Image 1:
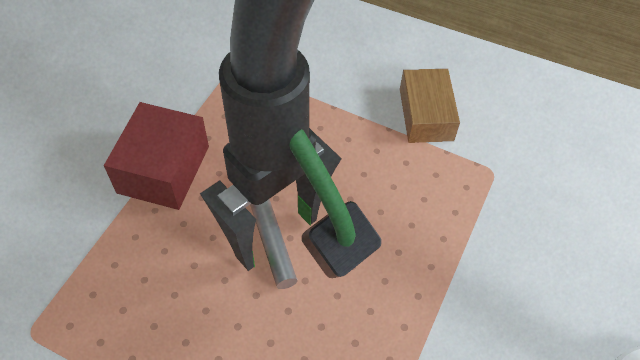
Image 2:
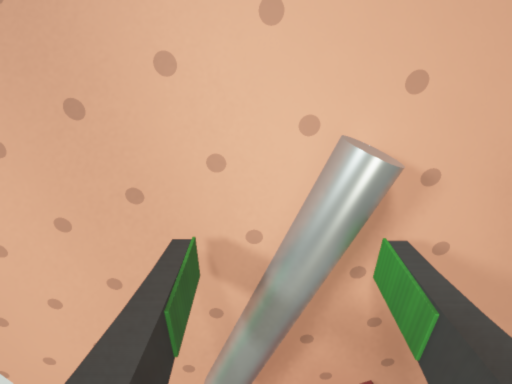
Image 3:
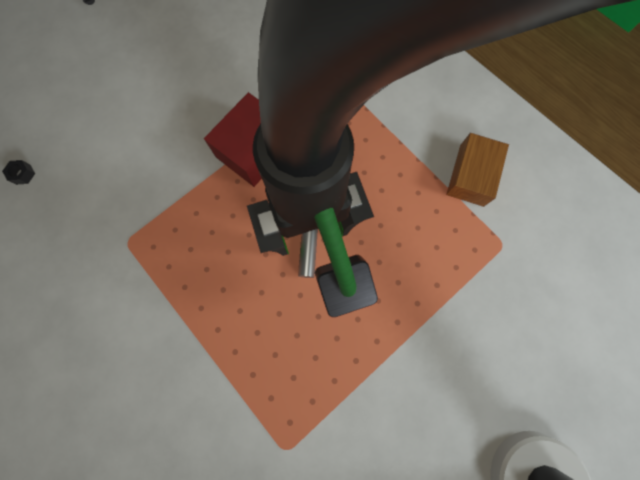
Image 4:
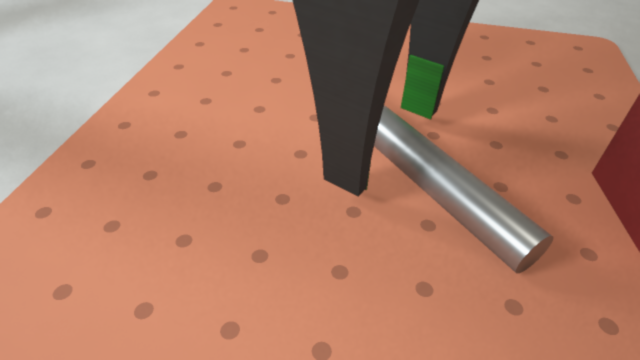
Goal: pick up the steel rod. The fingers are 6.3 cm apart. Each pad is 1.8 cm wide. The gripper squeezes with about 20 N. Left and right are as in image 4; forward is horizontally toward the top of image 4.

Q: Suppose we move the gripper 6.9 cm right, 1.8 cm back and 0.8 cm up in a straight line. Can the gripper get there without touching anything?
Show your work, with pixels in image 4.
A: Path of the gripper's tip: (385, 144) to (548, 159)
Height above the table: 0.7 cm to 1.4 cm
After 3.1 cm, a finger hits the steel rod at (442, 197).
Answer: No
